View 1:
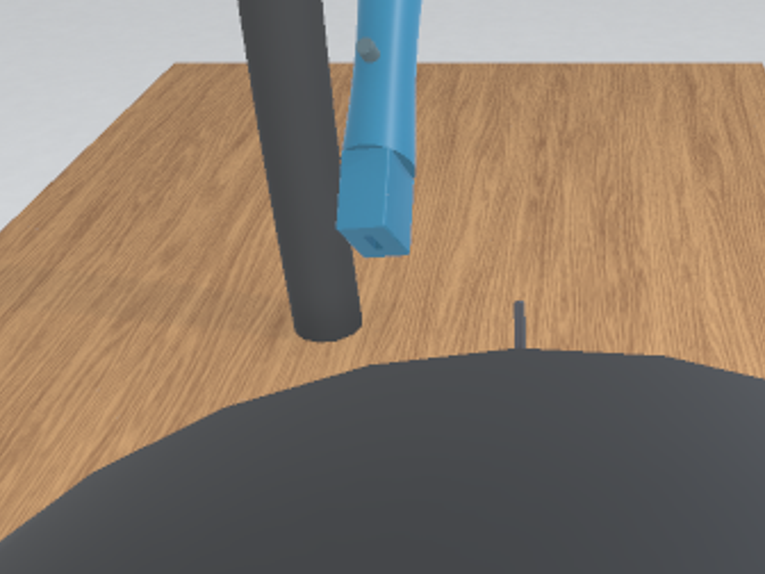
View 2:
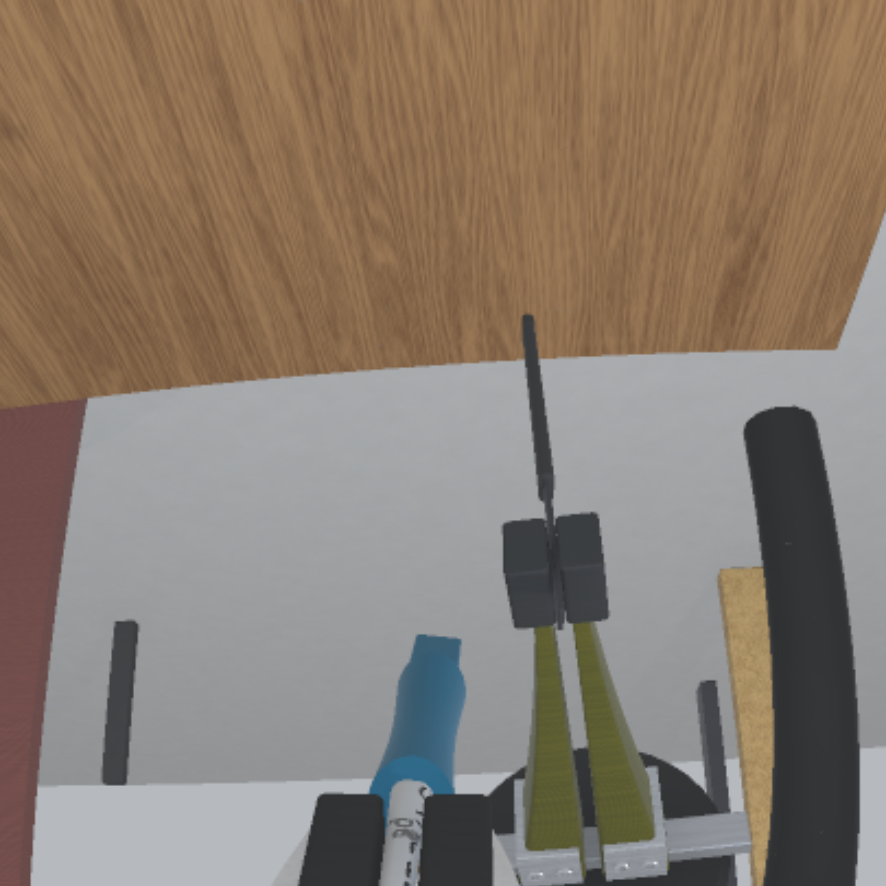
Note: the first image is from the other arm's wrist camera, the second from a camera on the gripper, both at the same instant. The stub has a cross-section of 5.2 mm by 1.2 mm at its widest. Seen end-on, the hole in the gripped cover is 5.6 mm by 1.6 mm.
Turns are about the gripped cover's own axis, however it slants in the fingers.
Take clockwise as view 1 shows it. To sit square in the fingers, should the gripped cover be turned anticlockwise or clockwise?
clockwise
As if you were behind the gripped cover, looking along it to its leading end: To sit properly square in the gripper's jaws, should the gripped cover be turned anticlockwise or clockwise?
anticlockwise
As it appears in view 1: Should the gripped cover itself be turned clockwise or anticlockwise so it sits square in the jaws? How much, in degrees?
clockwise, 6 degrees
